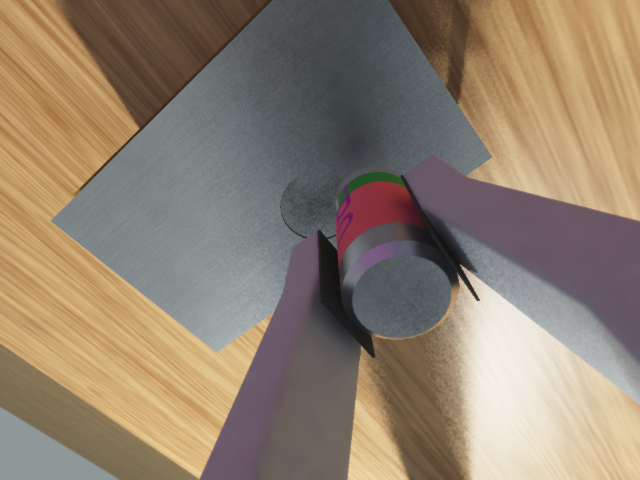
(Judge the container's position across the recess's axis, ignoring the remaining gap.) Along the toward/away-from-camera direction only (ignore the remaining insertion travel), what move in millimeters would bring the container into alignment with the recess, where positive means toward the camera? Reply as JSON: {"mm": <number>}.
{"mm": -9.1}

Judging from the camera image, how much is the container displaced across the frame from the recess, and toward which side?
17.6 mm toward the right

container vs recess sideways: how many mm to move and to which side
17.6 mm, left

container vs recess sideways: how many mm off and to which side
17.6 mm, right

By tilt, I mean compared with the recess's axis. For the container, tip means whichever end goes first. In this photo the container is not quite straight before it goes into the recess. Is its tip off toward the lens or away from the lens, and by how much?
Away from the lens, 2°

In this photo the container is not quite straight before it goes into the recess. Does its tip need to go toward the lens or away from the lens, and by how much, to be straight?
Toward the lens, 2°

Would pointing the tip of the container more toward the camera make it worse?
No
